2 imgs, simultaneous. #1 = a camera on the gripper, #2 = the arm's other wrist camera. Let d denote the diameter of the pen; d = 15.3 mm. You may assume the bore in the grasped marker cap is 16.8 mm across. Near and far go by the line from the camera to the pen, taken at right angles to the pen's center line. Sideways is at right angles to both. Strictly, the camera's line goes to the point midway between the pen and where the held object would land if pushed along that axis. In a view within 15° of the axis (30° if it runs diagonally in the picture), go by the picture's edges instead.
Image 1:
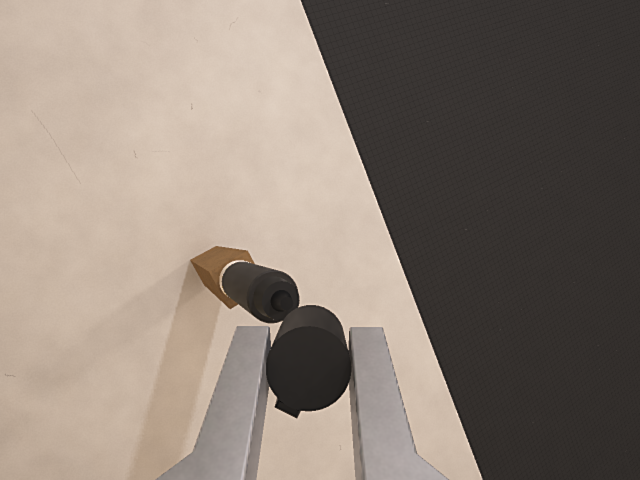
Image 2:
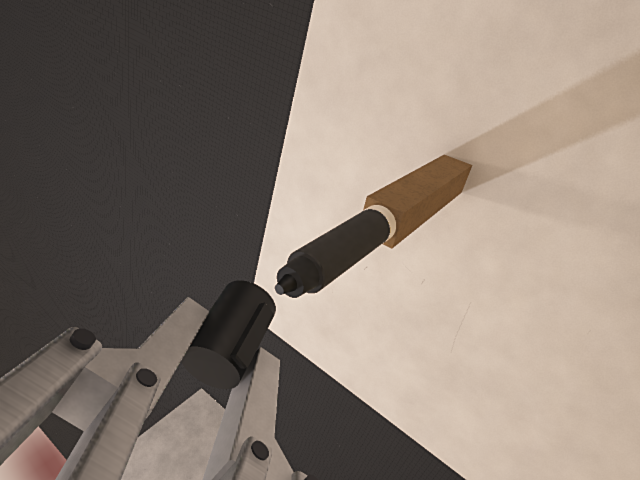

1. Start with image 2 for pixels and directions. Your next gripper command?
Tilt the grasped marker cap's back end 21° up in the image and 4° away from the camera, pivoting on its leading end. Move the grasped marker cap 2.4 mm down in the image and 7.1 mm away from the camera. Then slide it straight on.
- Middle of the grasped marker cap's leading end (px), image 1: x=311, y=337
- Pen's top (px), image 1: x=286, y=303
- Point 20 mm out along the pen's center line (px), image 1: x=306, y=313
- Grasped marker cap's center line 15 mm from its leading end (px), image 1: x=310, y=351
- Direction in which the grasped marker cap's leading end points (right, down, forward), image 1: [0.00, -0.02, 1.00]
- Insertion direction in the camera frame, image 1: [-0.36, -0.01, 0.93]
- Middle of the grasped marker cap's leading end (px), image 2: x=250, y=301
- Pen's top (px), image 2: x=279, y=289
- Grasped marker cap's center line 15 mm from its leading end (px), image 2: x=230, y=333
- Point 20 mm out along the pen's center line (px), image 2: x=243, y=313
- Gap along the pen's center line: 19.9 mm
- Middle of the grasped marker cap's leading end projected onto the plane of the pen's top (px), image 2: x=285, y=277
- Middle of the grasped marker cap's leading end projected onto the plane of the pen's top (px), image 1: x=290, y=324
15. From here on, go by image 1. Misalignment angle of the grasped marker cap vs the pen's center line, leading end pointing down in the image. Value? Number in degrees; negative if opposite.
-12
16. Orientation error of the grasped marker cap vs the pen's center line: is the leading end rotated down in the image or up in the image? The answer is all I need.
Up
